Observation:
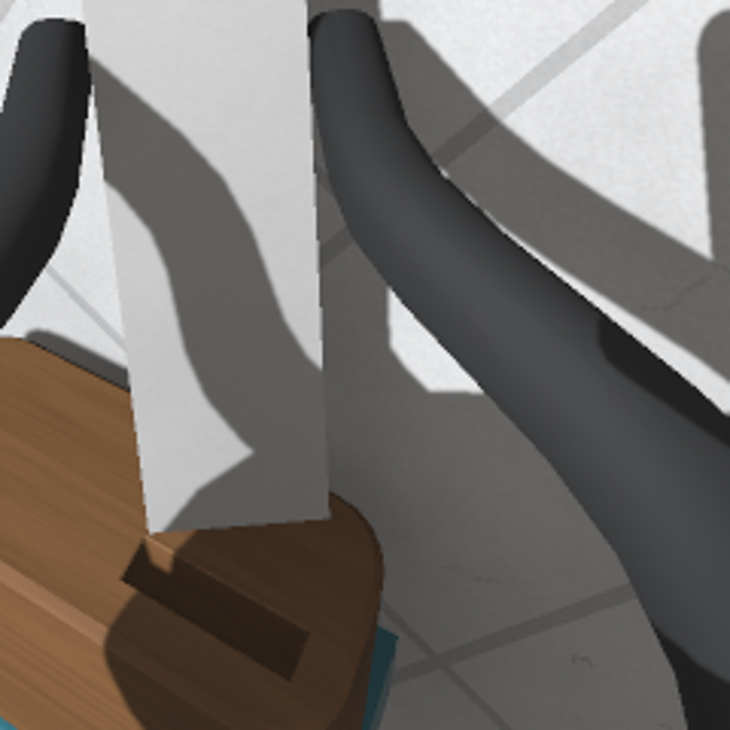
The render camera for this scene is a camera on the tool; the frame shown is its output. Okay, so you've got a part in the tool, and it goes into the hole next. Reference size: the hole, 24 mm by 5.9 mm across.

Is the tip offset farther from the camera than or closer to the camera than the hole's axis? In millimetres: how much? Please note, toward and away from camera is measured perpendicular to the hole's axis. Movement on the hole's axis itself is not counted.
5.9 mm farther
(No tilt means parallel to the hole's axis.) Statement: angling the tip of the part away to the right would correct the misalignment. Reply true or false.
false
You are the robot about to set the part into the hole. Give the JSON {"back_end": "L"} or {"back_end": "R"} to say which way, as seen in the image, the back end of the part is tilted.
{"back_end": "L"}
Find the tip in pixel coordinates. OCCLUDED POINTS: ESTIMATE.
(238, 508)
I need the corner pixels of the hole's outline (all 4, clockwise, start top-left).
(144, 536), (308, 631), (290, 679), (121, 578)
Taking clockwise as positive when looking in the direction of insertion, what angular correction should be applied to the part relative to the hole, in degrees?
29°
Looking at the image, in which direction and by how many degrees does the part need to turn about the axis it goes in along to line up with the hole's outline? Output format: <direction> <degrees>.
clockwise 29
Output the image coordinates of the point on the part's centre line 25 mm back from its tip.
(225, 357)
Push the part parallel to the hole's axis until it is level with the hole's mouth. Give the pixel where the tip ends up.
(235, 556)
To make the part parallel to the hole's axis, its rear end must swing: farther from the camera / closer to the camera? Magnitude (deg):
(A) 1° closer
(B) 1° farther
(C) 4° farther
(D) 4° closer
D
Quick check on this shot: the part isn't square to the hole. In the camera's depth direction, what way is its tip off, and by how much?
Toward the camera, 4°
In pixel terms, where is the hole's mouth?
(213, 604)
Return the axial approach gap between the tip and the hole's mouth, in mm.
9.7
